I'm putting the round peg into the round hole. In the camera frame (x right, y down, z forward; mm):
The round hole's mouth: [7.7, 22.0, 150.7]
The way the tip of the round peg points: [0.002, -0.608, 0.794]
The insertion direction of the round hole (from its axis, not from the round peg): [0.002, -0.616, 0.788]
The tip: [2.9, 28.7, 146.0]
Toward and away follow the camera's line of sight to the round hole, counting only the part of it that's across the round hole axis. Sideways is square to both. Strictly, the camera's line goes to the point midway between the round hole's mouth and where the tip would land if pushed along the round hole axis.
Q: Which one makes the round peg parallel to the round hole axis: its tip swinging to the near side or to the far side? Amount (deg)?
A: Near side, 0.6°
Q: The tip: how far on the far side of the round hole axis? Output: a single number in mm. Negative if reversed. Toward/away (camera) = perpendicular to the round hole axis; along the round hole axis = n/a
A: 2
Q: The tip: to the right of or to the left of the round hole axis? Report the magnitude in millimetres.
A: Left, 5 mm
